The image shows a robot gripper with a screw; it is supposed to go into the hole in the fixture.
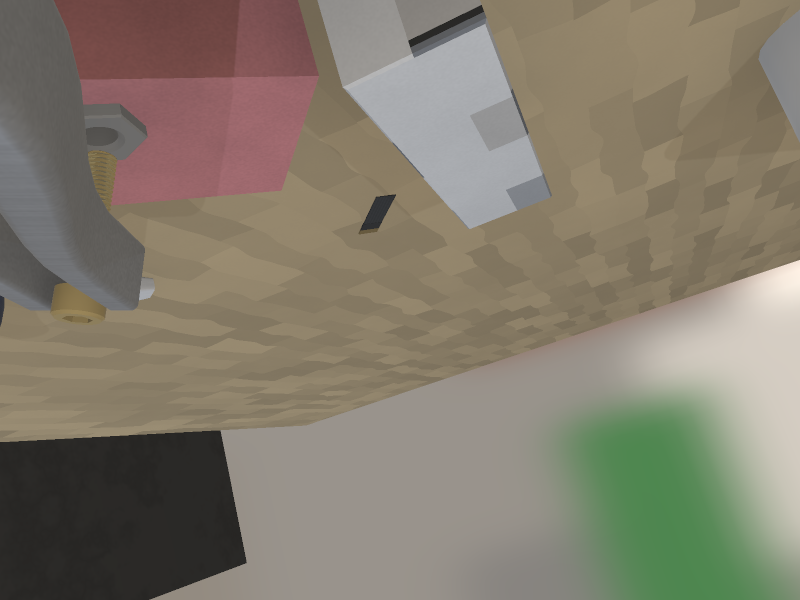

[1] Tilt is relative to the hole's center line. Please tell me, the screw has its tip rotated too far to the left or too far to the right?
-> Too far to the right.
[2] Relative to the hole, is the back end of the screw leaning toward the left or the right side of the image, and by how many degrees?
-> Toward the left side, 15 degrees
